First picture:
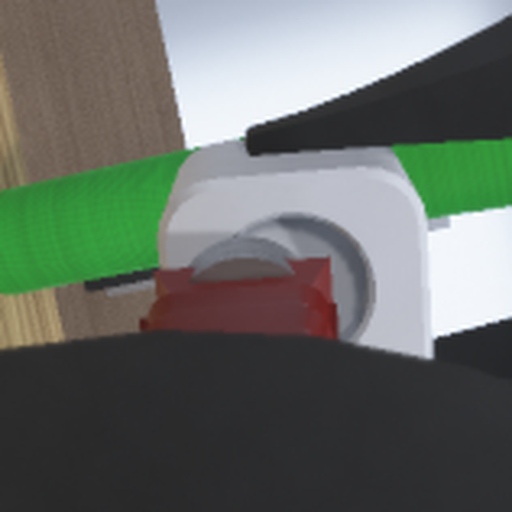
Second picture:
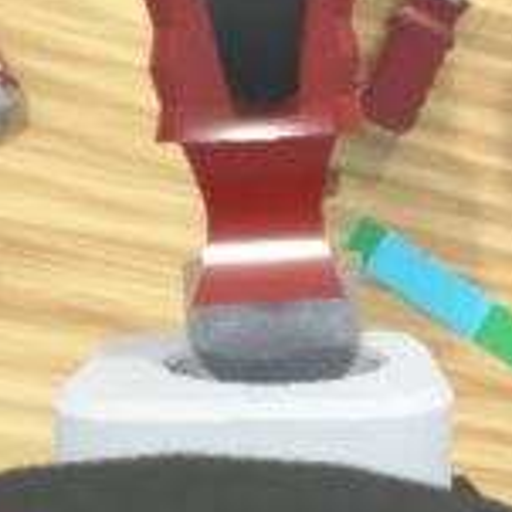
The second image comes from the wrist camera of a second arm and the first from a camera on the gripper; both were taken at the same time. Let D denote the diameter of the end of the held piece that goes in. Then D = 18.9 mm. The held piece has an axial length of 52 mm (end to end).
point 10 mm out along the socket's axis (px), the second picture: (274, 260)
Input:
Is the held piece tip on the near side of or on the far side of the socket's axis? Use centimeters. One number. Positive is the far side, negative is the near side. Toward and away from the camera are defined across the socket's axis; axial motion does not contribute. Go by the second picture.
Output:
0.61
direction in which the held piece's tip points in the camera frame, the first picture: [0.00, -0.33, 0.94]
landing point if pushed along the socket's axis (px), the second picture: (276, 347)
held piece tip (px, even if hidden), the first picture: (247, 299)
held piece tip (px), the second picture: (276, 342)
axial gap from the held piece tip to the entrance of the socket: 0.06 cm
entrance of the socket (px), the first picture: (292, 293)
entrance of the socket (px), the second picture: (275, 358)
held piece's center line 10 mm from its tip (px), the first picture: (245, 329)
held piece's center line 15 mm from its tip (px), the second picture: (267, 200)
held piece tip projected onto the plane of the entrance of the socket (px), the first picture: (247, 298)
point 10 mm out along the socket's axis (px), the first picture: (293, 319)
